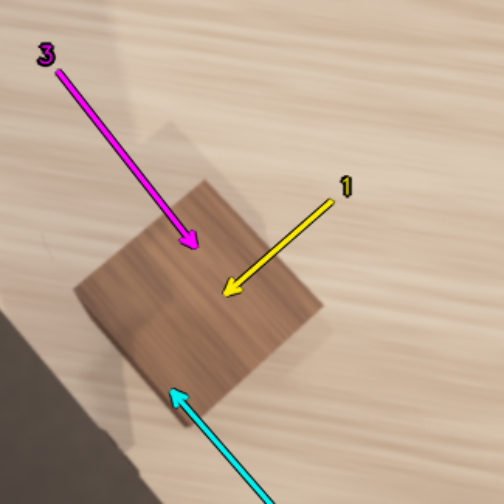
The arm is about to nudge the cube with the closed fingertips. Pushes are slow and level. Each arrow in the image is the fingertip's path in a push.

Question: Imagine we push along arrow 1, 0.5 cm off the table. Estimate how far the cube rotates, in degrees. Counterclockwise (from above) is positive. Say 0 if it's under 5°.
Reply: 0
